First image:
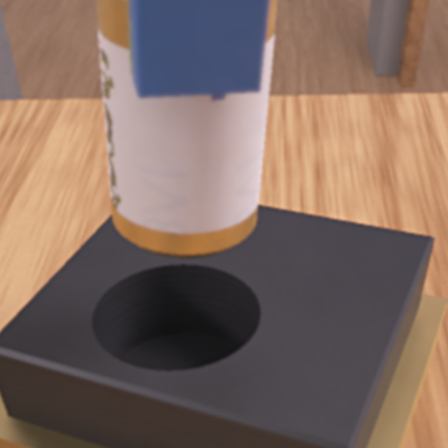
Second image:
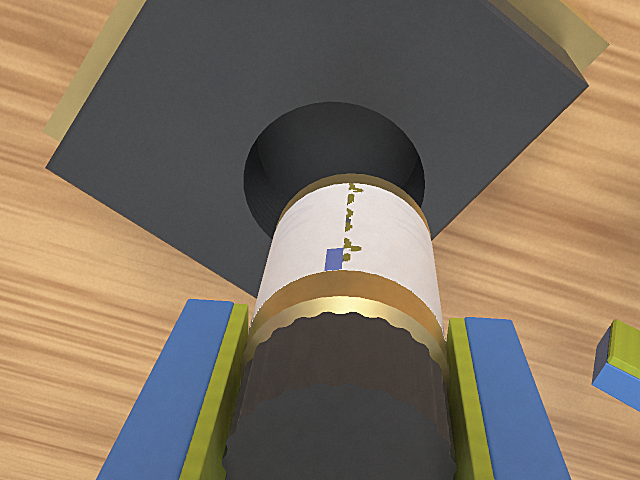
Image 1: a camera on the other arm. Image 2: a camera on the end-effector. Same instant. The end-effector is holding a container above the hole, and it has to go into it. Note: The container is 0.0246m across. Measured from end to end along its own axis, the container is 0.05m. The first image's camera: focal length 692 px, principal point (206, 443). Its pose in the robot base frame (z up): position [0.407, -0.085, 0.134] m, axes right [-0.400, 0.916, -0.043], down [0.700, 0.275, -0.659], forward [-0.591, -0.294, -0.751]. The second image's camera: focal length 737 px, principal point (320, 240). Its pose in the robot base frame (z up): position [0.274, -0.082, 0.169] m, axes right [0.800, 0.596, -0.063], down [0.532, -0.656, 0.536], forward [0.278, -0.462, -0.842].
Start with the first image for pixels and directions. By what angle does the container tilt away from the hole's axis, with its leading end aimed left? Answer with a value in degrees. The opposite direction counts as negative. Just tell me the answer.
4
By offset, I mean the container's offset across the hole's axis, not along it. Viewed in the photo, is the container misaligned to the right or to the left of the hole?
Right
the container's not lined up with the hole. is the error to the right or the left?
to the right
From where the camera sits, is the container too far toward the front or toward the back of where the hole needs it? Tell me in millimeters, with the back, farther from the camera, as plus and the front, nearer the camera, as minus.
-3.7 mm
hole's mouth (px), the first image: (176, 313)
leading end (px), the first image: (184, 225)
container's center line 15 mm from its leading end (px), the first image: (185, 138)
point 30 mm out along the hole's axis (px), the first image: (162, 170)
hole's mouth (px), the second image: (333, 187)
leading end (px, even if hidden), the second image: (352, 239)
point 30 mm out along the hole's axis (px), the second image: (324, 281)
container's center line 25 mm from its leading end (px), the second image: (347, 329)
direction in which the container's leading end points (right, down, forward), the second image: [0.07, -0.47, 0.88]
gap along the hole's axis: 21.7 mm
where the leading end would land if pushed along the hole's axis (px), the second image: (355, 176)
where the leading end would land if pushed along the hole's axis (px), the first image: (191, 323)
